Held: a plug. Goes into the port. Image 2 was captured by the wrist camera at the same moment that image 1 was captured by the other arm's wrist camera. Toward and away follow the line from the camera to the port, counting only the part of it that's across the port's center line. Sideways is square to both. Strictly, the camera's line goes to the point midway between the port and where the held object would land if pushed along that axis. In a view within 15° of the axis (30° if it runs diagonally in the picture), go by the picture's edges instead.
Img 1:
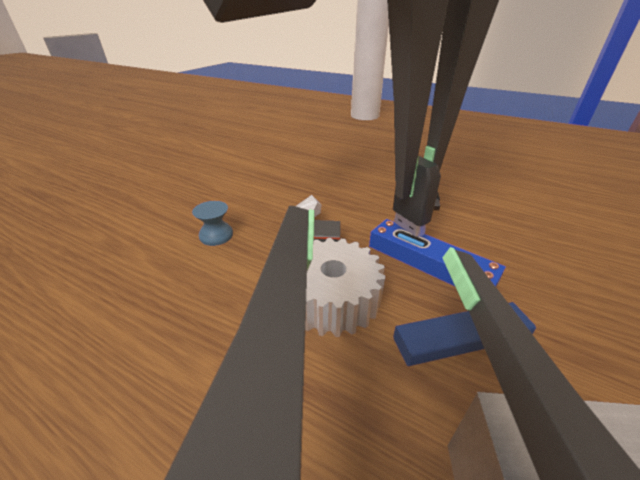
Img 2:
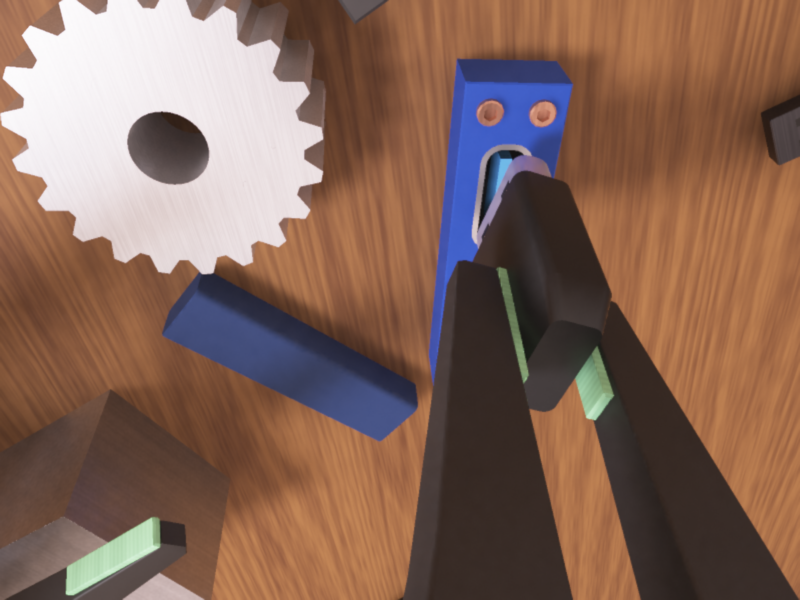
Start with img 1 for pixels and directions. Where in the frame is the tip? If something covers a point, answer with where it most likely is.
(409, 227)
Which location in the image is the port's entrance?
(411, 238)
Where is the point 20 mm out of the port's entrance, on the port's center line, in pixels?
(416, 212)
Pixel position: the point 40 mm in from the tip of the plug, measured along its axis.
(418, 170)
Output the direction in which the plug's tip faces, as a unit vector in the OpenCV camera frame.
[0.04, 0.77, 0.64]
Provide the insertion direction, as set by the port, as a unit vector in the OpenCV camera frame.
[0.00, 0.80, 0.60]
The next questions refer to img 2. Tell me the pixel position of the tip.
(510, 204)
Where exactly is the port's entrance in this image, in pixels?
(501, 199)
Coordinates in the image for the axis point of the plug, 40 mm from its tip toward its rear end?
(545, 339)
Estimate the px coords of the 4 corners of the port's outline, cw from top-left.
(488, 149), (529, 149), (513, 244), (475, 244)
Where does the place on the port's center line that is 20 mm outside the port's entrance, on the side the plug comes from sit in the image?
(520, 253)
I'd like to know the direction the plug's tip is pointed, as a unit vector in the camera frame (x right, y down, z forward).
[0.00, -0.62, 0.79]
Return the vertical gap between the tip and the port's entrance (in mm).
7.4 mm
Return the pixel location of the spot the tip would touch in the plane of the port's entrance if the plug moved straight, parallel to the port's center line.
(504, 186)
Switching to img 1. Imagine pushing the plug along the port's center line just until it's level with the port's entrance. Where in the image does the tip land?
(407, 236)
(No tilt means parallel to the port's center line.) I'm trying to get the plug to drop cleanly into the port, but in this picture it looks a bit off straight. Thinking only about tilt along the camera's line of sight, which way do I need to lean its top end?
Away from the camera
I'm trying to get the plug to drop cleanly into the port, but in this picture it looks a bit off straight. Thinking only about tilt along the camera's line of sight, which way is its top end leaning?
Toward the camera
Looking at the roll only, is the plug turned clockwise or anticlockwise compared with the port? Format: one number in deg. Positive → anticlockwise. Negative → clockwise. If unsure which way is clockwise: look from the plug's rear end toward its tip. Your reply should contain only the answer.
-15.6
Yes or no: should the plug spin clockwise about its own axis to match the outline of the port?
no
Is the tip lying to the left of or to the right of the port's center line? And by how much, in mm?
left, 2.7 mm
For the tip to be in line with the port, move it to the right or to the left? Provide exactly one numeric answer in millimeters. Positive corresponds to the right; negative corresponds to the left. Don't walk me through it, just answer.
+2.7
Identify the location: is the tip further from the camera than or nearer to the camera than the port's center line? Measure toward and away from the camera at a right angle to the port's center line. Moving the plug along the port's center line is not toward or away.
further
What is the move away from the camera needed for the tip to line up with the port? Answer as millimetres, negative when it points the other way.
-1.2
